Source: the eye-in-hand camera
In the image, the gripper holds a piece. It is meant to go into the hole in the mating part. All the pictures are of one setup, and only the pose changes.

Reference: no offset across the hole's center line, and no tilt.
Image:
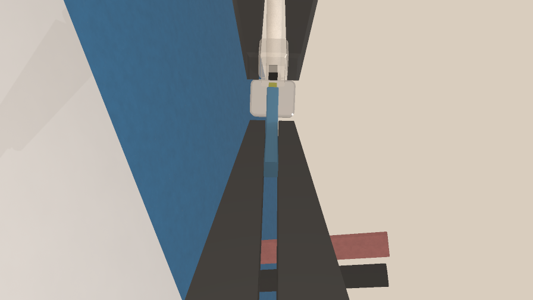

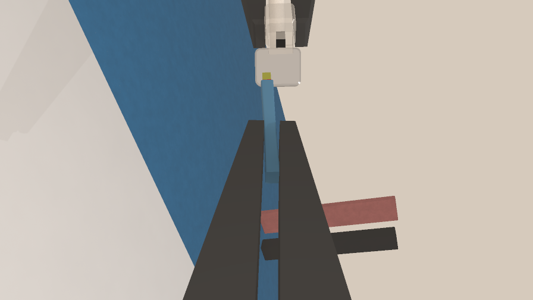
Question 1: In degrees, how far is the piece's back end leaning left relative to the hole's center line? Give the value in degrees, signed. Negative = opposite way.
-2

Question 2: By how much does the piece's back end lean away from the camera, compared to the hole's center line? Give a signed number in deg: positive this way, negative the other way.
7

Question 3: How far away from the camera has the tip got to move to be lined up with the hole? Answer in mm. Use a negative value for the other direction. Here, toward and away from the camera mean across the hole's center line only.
-7.9

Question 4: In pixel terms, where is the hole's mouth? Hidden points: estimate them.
x=280, y=43

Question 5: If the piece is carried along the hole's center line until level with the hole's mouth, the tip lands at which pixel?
x=266, y=59

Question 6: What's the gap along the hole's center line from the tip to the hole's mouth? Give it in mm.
12.0 mm

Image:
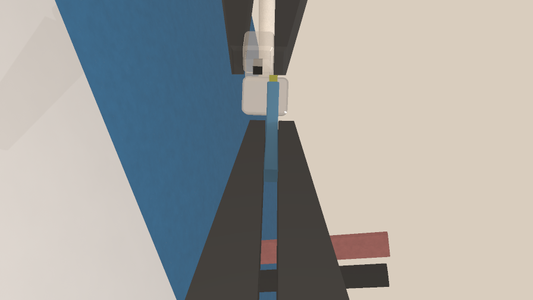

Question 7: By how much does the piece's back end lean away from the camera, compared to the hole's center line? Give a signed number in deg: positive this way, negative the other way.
8

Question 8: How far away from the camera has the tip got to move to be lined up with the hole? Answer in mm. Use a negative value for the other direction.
-1.9

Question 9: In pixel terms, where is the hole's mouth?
x=257, y=70

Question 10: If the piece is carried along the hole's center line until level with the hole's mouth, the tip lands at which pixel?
x=273, y=75

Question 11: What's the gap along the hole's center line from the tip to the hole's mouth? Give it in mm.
2.3 mm

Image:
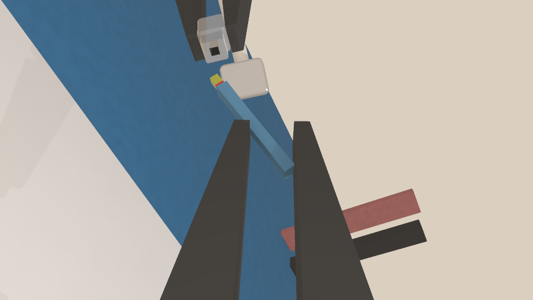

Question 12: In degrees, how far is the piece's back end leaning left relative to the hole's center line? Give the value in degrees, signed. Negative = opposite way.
-30

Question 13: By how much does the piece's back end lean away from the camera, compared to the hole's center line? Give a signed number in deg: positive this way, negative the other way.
17

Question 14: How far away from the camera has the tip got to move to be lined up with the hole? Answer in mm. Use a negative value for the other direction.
4.3

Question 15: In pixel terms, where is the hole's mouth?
x=214, y=51

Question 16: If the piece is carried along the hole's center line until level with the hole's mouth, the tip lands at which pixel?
x=212, y=43

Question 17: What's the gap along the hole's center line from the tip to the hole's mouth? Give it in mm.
29.3 mm

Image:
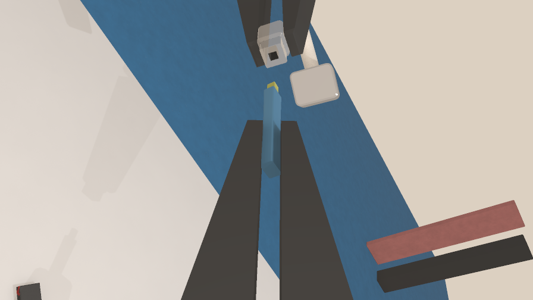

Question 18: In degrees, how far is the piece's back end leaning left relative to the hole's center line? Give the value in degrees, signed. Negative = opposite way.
0

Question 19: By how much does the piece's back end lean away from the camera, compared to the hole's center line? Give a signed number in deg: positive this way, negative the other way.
1

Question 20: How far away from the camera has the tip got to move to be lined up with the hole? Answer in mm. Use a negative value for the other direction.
0.0

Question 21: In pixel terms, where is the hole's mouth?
x=273, y=56

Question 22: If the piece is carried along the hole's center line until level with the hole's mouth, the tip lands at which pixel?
x=273, y=56

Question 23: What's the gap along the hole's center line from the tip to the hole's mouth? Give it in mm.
26.7 mm

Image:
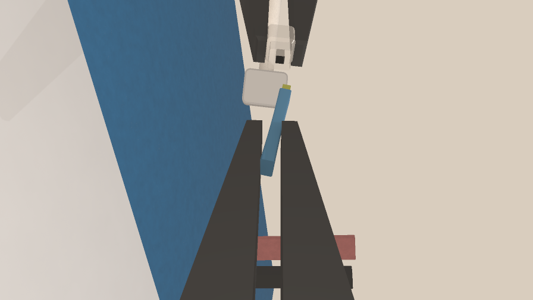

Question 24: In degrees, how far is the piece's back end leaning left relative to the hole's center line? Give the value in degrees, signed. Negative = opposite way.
8

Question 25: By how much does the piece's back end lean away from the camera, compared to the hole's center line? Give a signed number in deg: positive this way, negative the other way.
-2

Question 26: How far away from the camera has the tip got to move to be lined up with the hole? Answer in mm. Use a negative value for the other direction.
-0.5

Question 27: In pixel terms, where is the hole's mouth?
x=280, y=59

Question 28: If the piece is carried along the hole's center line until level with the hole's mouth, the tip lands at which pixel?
x=285, y=60

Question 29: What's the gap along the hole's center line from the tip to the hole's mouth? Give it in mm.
23.3 mm

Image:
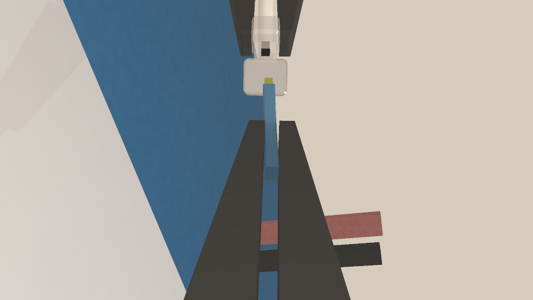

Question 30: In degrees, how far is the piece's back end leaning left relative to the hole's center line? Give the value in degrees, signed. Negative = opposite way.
-1

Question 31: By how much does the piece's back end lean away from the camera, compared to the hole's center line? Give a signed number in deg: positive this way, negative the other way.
3

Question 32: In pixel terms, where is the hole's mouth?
x=265, y=52

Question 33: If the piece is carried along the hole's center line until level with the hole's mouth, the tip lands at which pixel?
x=268, y=52

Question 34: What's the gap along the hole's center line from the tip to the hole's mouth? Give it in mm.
23.1 mm

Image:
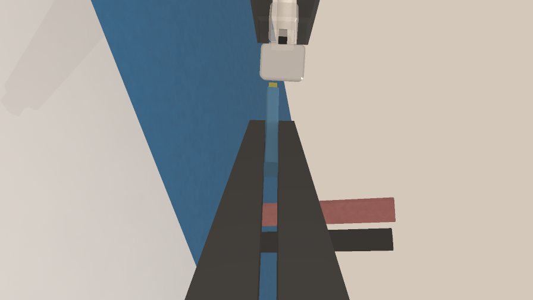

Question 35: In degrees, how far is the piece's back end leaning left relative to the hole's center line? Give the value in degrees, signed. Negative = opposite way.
-1

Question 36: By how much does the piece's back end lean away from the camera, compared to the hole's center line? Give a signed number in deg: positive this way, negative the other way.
-5

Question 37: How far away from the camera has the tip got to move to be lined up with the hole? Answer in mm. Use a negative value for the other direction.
-7.7

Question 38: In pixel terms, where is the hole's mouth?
x=282, y=40

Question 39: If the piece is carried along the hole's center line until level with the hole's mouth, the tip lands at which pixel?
x=274, y=54

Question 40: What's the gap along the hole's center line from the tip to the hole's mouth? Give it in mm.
24.1 mm
